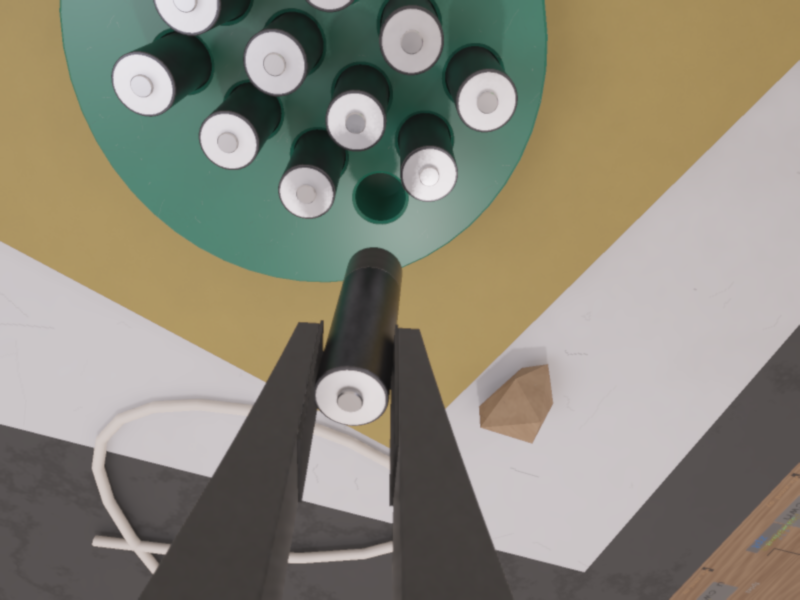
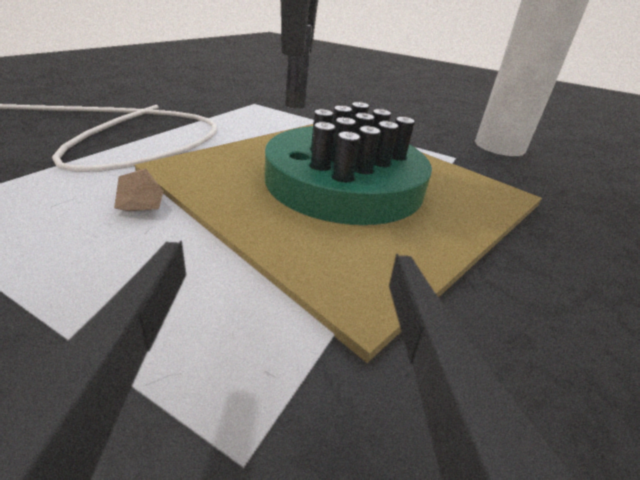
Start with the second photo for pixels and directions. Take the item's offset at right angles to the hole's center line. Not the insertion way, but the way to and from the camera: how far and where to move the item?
1.7 mm closer to the camera
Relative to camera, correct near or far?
Near
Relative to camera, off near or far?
Far
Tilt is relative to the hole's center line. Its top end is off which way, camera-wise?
Away from the camera.
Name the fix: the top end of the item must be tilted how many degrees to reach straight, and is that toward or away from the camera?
3 degrees toward the camera
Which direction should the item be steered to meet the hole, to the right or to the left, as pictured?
It should be steered to the right.
